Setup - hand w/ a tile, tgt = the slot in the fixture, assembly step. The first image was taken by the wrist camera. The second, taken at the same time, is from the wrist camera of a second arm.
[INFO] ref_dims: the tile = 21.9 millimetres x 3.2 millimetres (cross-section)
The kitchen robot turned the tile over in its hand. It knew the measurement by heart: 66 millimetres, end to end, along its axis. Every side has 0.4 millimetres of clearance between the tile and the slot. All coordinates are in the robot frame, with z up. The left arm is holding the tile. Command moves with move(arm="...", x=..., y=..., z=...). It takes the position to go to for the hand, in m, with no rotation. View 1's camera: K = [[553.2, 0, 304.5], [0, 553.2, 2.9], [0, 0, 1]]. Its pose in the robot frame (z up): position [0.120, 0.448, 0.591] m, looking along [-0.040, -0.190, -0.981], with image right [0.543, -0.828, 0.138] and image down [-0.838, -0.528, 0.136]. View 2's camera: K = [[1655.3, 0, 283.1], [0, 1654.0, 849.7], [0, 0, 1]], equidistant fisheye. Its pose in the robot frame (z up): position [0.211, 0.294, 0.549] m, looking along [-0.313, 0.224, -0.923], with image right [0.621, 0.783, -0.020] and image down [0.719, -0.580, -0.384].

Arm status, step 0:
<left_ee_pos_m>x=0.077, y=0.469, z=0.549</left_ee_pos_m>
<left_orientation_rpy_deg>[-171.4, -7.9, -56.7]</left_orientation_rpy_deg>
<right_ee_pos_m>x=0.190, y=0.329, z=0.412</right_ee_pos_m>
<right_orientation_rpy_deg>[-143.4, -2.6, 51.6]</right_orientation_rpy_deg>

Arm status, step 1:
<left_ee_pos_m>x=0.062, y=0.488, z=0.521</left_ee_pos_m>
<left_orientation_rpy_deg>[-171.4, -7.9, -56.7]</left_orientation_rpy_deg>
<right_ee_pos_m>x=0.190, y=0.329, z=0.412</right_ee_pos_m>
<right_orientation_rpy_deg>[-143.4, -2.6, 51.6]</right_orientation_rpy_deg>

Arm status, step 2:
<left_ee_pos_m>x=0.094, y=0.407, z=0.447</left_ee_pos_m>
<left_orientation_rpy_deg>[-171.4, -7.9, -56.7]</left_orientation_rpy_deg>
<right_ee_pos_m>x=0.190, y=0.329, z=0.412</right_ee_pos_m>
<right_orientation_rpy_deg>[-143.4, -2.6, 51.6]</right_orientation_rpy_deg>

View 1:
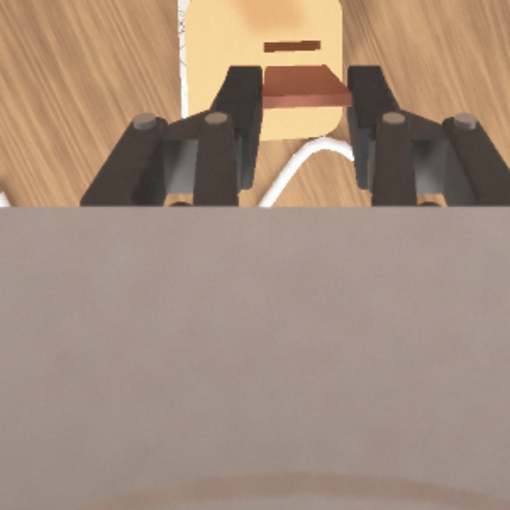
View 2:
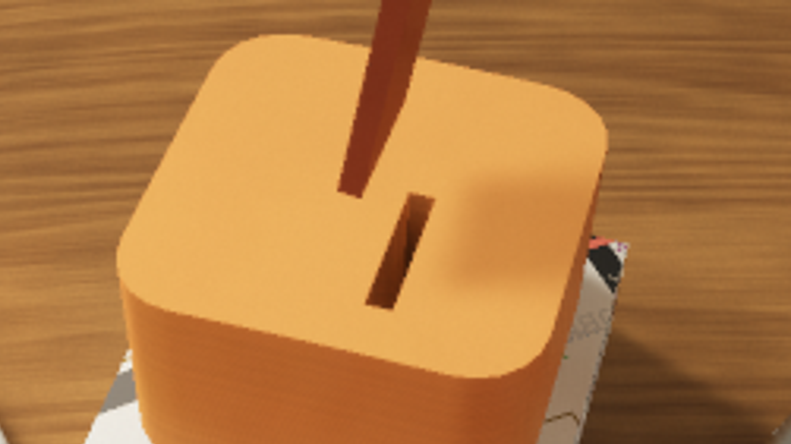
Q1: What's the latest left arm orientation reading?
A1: [-171.4, -7.9, -56.7]

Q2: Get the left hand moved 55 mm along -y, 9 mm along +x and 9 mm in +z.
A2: move(arm="left", x=0.103, y=0.352, z=0.456)

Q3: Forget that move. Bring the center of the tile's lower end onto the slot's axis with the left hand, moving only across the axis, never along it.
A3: move(arm="left", x=0.099, y=0.409, z=0.447)
